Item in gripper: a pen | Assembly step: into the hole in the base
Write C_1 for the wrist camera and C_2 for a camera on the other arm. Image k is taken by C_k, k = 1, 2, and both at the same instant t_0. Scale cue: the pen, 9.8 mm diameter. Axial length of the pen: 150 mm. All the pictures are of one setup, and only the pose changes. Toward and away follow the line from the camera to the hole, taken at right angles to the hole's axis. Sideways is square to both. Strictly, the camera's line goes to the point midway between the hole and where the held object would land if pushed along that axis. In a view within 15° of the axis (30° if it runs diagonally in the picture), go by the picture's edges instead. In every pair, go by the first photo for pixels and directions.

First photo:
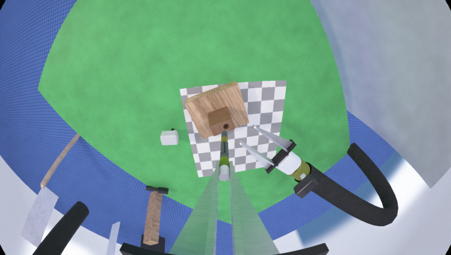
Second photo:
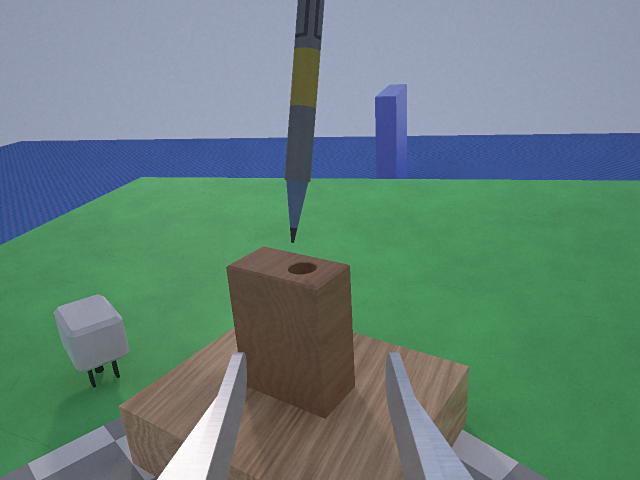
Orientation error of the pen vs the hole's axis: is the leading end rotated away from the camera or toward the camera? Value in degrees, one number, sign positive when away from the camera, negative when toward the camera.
18.6
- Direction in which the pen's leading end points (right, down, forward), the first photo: [-0.01, -0.26, 0.96]

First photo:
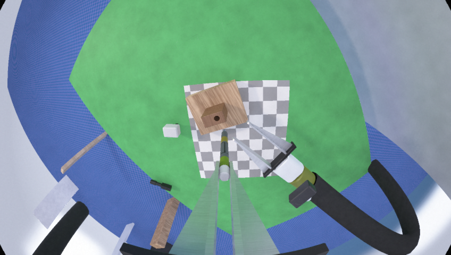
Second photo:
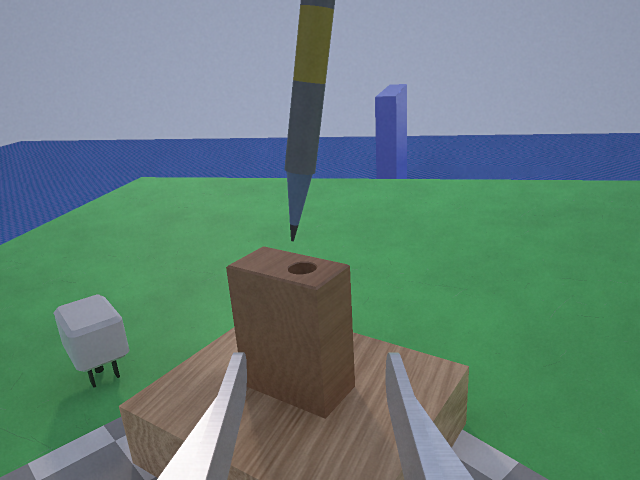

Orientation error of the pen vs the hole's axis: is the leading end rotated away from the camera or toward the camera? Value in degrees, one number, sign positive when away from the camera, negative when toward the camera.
10.4

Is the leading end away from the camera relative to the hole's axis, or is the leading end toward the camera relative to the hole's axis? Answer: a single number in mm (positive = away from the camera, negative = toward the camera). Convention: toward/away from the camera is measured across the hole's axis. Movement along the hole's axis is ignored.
10
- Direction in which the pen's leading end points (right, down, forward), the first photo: [-0.01, -0.26, 0.96]

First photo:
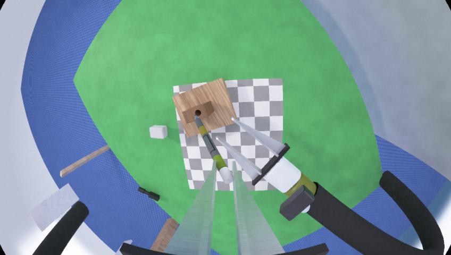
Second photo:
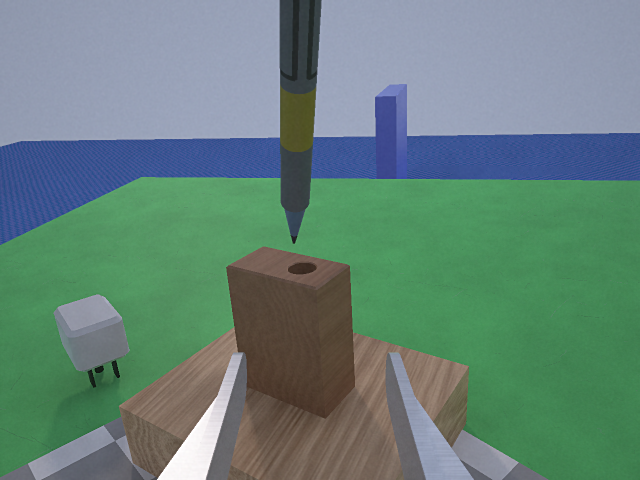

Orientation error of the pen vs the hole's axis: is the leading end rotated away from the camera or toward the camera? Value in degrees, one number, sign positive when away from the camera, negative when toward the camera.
18.9

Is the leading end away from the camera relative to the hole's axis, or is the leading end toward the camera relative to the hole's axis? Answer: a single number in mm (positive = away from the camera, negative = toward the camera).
3
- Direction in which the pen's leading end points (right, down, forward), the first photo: [-0.36, -0.46, 0.81]

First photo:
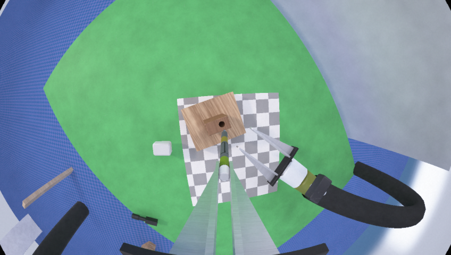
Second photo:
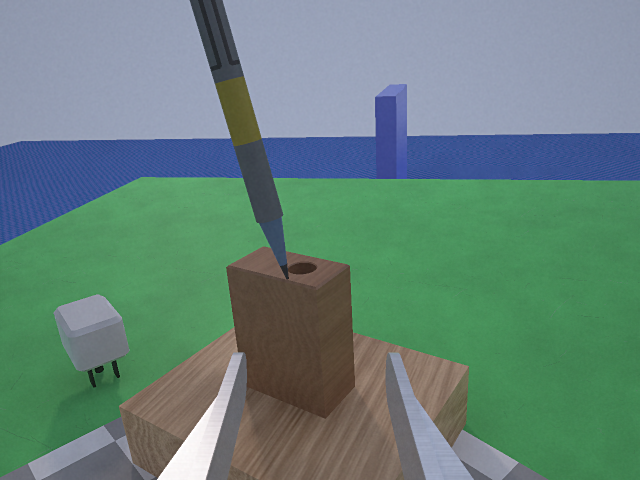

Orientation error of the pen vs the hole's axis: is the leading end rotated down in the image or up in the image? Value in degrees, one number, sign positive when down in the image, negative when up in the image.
-5.9

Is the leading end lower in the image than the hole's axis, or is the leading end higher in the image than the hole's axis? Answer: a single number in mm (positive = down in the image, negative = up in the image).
10
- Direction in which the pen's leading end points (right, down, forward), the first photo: [-0.01, -0.26, 0.96]
